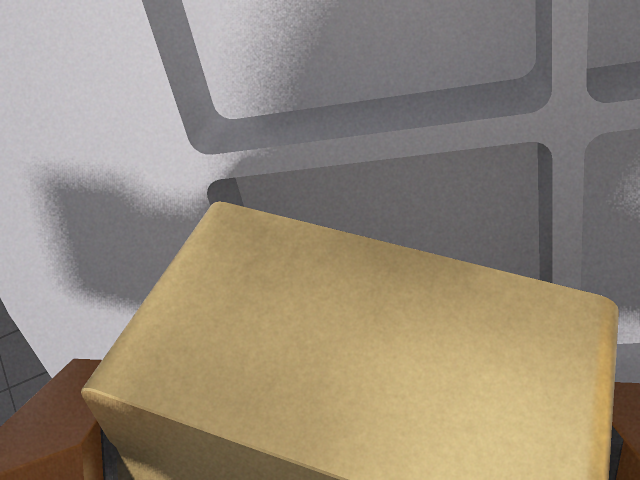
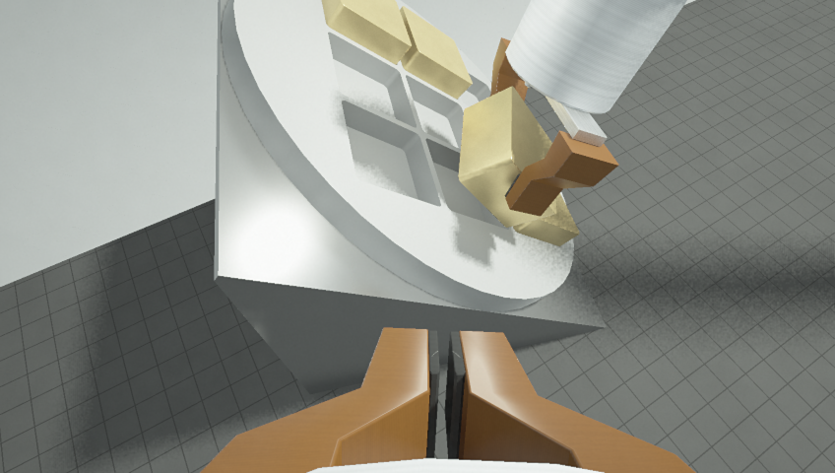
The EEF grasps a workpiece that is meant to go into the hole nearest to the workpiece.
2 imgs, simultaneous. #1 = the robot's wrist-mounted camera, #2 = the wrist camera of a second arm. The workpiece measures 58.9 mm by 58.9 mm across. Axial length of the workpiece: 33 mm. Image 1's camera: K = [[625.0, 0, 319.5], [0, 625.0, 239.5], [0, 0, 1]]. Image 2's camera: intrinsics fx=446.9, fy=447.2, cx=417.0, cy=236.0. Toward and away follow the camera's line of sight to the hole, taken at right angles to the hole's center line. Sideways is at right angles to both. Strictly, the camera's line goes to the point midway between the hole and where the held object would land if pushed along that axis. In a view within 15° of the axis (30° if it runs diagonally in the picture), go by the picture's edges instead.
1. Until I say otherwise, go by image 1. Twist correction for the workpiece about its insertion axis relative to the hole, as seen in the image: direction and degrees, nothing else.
counterclockwise 13°
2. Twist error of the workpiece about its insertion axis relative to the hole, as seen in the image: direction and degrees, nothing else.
clockwise 13°
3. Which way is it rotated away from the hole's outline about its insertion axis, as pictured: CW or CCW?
CW
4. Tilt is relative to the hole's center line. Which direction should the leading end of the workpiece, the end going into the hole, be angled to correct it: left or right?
left
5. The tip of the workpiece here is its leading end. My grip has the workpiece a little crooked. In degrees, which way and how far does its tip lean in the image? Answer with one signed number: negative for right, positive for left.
-13°
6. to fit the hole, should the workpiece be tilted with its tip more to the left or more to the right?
left
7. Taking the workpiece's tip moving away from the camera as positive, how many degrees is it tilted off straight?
-13°
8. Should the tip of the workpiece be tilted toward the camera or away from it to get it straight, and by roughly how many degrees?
Away from the camera, 13°
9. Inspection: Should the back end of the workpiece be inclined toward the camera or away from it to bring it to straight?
The back end should be inclined 13° toward the camera.
